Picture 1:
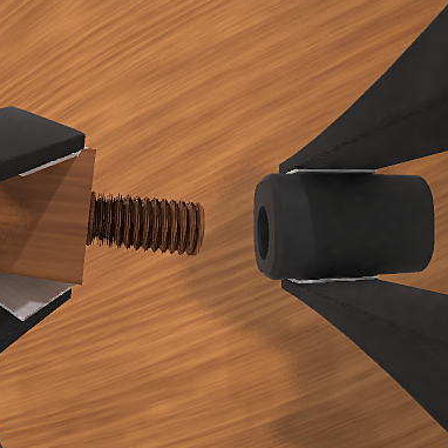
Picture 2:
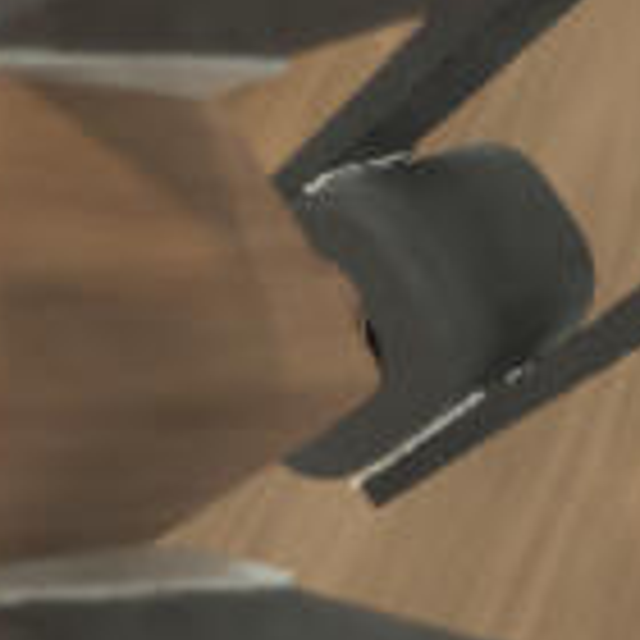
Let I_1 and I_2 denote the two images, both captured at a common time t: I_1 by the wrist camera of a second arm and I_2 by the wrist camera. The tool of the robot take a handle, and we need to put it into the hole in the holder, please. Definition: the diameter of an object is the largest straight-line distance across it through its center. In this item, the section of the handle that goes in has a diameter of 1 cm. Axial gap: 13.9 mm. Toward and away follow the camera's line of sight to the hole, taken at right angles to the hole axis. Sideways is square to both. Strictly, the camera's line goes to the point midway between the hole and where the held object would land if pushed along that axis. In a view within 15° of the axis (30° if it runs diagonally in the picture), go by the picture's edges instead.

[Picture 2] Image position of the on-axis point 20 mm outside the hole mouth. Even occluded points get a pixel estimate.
(187, 417)
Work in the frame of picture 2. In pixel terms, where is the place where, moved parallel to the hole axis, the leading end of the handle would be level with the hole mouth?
(389, 288)
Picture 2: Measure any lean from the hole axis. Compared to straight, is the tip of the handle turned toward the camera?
No
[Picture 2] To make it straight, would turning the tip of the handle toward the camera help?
Yes
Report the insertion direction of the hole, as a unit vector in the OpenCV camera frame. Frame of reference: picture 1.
[1.00, -0.02, -0.01]
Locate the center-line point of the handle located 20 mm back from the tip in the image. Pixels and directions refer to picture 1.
(87, 217)
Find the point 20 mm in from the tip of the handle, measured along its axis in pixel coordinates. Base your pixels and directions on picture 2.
(166, 327)
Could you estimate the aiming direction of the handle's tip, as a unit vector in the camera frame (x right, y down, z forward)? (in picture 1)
[0.98, 0.10, 0.16]
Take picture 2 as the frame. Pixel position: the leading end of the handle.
(303, 325)
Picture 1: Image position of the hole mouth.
(262, 233)
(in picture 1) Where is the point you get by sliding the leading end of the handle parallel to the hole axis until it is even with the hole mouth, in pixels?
(272, 228)
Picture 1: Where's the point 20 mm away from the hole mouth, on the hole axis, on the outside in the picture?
(164, 235)
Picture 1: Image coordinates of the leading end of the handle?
(198, 229)
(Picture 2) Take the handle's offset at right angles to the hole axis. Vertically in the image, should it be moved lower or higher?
Lower
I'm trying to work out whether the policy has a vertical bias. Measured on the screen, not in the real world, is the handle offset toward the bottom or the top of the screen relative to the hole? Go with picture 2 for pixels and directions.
Top
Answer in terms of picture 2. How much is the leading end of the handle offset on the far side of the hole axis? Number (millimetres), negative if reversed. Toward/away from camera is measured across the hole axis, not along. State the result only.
-8
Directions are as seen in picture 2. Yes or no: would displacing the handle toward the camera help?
No
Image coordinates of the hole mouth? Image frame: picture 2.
(321, 357)
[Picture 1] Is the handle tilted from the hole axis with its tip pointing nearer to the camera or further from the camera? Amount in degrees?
Further, 10°
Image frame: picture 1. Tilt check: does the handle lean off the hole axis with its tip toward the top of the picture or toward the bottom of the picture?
Down
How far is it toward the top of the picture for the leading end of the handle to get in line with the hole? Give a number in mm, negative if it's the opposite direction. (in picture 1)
-1
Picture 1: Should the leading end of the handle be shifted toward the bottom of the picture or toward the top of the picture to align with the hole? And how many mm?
Down, 1 mm
